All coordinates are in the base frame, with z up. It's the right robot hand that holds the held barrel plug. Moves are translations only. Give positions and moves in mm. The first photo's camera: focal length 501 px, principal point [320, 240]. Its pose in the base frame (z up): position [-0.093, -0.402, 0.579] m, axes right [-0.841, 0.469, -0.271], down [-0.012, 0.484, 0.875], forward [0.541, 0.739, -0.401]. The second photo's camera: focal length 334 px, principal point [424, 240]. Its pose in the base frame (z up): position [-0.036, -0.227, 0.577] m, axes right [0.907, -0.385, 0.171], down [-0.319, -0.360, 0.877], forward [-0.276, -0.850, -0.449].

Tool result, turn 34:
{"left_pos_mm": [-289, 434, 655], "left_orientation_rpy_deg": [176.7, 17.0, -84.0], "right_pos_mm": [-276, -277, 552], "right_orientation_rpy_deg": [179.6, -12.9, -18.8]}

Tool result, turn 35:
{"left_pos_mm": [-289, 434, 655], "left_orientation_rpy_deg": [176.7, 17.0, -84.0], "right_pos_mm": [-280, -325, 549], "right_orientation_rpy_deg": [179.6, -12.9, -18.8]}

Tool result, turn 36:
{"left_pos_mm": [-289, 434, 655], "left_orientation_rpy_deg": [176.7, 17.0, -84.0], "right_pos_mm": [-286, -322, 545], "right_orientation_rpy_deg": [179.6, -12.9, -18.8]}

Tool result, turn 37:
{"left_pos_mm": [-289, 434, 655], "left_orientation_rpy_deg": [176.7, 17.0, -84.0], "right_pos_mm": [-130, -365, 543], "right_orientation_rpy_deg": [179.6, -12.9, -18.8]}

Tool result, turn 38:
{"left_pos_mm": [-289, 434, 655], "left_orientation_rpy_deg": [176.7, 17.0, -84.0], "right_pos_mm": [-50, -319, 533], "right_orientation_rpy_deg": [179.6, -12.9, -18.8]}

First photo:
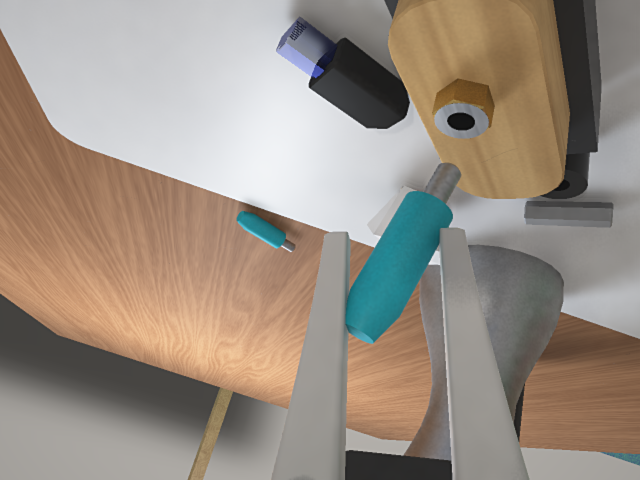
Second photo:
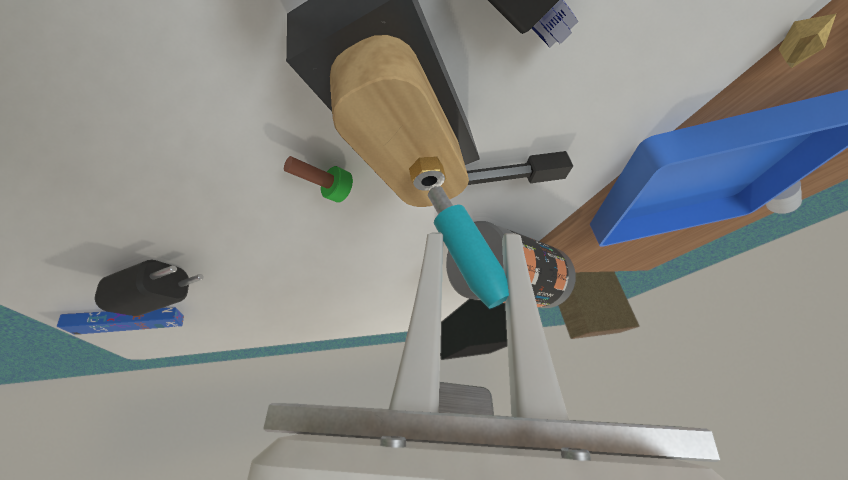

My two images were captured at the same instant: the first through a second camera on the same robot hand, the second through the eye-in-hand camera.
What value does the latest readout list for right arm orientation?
[179.6, -12.9, -18.8]

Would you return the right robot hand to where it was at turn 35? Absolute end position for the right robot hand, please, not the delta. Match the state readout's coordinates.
[-280, -325, 549]

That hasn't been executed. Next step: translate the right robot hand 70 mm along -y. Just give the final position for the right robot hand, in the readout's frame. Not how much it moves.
[-50, -389, 533]

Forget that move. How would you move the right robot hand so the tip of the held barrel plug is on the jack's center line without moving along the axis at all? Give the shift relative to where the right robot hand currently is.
[-2, -5, 0]
